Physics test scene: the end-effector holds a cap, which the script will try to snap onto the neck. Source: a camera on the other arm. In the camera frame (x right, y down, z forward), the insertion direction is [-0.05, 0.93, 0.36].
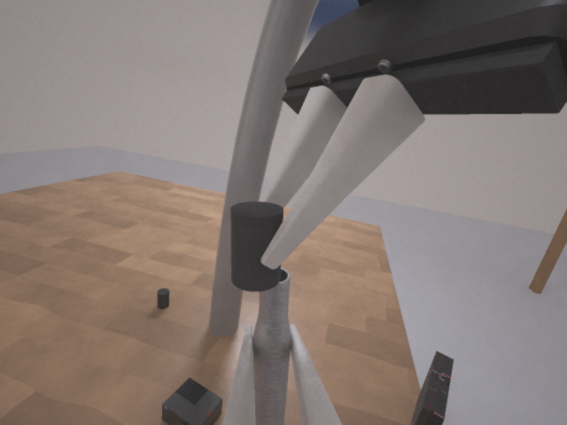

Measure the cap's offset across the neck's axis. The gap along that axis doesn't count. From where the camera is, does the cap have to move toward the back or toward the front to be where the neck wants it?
back

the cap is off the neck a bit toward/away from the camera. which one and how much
toward, 3.9 mm

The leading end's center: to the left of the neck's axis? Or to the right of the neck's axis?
Left

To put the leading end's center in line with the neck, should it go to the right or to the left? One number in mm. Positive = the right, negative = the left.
7.8

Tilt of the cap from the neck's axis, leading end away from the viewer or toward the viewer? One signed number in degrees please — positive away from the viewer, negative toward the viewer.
-3

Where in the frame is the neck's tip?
x=275, y=274

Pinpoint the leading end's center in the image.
x=255, y=278

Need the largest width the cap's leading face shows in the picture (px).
49 px

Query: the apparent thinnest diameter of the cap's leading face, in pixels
26 px

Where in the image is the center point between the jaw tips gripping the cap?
x=256, y=253

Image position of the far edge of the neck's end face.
x=275, y=266

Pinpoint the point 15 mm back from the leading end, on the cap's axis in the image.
x=256, y=244

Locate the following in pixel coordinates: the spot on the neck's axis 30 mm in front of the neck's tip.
x=278, y=207

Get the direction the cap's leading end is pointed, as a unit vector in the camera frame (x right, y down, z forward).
[-0.05, 0.95, 0.31]

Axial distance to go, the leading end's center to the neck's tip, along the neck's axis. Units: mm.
0.6 mm

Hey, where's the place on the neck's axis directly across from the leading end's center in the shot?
x=275, y=273

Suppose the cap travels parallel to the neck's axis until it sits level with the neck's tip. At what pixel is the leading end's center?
x=255, y=279
